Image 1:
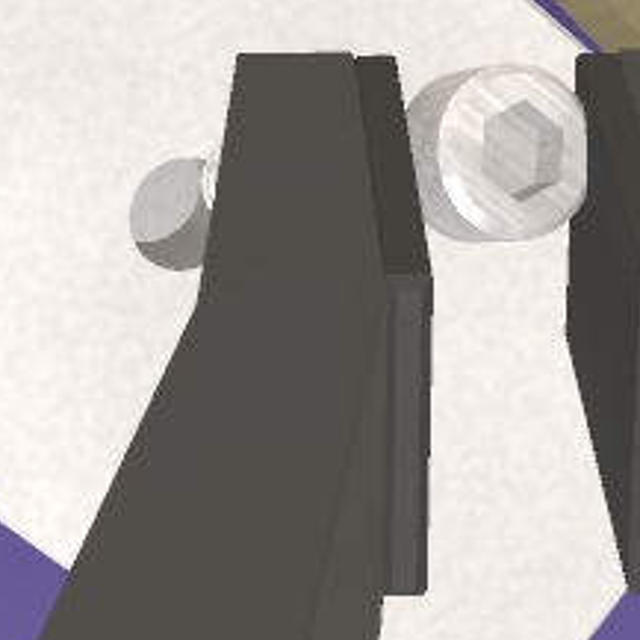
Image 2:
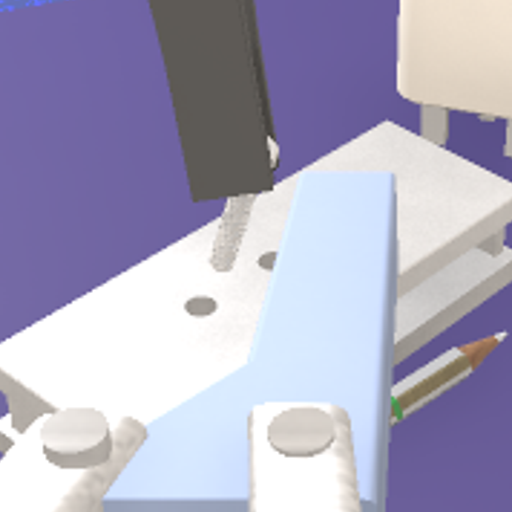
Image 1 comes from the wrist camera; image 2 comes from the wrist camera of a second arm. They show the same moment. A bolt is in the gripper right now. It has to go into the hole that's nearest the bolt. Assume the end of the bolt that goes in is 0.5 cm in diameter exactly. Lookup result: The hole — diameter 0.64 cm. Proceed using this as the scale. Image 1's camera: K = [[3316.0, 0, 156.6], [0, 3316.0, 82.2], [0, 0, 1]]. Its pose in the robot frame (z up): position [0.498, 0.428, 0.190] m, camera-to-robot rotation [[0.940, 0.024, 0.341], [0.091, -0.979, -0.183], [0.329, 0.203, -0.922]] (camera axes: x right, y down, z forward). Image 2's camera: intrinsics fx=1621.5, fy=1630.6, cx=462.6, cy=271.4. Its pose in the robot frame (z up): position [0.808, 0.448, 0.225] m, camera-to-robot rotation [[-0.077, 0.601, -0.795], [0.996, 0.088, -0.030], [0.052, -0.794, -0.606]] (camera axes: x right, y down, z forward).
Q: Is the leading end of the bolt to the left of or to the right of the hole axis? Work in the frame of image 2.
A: right
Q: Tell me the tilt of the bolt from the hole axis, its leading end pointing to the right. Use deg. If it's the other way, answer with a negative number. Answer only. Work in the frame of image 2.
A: -15
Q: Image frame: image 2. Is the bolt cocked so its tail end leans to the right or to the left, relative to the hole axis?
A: right
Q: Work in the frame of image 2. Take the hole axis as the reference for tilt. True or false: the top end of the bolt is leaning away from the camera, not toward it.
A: False
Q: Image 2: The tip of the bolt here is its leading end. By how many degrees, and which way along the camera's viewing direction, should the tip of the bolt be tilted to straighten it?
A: 6° toward the camera
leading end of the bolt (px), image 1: (243, 182)
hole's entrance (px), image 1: (184, 214)
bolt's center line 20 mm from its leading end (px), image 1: (417, 162)
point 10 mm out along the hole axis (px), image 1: (249, 260)
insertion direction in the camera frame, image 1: [-0.33, -0.20, 0.92]
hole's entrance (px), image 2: (201, 306)
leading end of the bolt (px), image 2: (220, 264)
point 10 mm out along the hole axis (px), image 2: (198, 265)
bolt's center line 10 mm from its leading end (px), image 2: (232, 226)
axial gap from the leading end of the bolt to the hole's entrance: 10.2 mm
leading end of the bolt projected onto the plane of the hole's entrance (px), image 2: (222, 305)
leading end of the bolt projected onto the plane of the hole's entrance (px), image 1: (176, 139)
